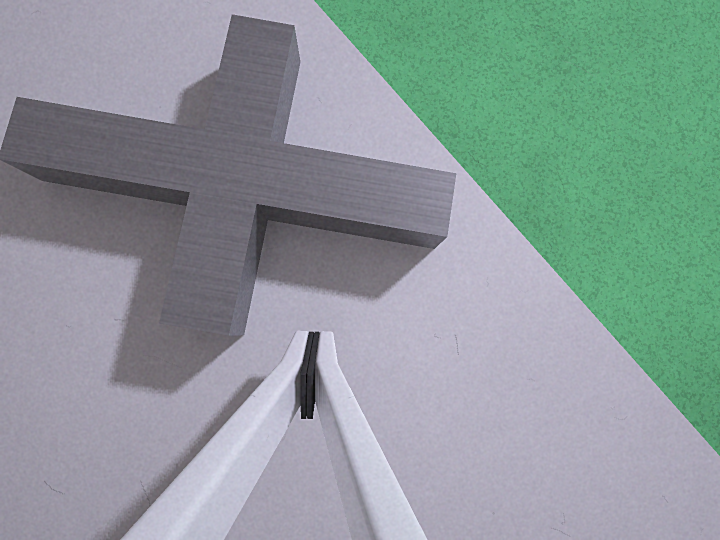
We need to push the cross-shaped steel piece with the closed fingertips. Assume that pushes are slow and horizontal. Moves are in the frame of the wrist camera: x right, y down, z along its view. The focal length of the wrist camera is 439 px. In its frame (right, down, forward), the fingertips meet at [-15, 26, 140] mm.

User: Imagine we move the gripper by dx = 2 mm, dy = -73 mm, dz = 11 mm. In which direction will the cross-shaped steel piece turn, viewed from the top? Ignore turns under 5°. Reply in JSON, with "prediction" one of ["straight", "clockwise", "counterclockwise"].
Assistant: {"prediction": "counterclockwise"}

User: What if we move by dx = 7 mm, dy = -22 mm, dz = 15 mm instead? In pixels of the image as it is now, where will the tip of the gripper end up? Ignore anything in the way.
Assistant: [338, 281]

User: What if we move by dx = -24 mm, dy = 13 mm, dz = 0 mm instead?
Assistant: [237, 392]

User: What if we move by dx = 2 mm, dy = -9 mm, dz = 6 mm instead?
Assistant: [323, 319]

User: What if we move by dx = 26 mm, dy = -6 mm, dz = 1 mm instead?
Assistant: [394, 332]

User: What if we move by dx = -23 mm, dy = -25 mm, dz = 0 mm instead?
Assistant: [241, 273]

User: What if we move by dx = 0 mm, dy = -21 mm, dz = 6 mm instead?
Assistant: [316, 285]
